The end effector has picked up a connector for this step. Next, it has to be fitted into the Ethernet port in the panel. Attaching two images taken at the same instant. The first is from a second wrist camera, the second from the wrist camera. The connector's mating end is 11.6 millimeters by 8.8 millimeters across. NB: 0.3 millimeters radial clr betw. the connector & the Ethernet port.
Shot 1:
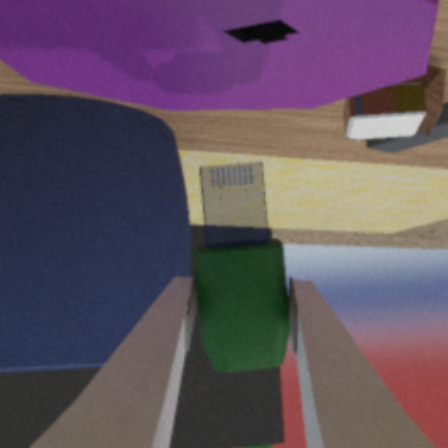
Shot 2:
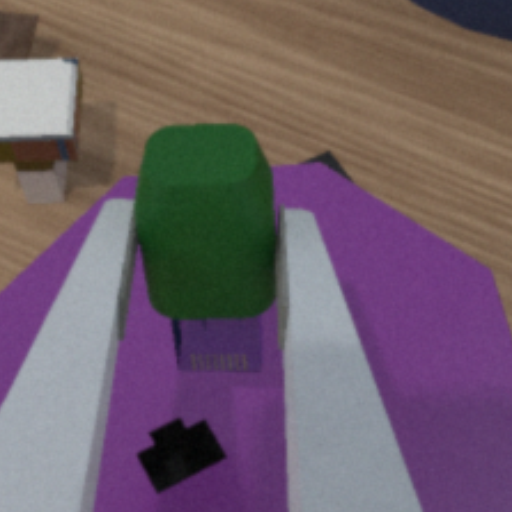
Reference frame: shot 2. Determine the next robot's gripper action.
Tilt the connector's tail end 6.9° right and 11.2° towards the camera, pivoting on its leading end. Twist it 31.9° counterclockwise, as seen from its tail end. Shift the connector 4.8 mm left and 5.9 mm towards the camera. Then push it straight in.
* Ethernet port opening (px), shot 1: [261, 31]
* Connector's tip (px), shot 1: [230, 164]
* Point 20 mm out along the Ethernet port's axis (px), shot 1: [257, 138]
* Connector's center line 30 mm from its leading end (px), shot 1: [244, 322]
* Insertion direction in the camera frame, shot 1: [0.03, -0.99, 0.15]
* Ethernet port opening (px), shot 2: [181, 455]
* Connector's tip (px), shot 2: [221, 353]
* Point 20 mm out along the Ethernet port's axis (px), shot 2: [183, 401]
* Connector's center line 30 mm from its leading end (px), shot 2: [204, 200]
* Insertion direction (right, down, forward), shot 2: [-0.05, 0.59, 0.80]
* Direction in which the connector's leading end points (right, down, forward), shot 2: [0.07, 0.74, 0.67]
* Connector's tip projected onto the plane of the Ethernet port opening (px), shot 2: [214, 422]
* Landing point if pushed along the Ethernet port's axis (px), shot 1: [234, 41]

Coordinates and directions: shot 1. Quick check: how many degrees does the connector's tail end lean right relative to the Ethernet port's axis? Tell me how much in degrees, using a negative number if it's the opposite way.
6.8

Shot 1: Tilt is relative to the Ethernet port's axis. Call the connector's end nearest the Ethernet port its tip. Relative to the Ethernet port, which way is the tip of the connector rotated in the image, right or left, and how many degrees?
Left, 6.8 degrees
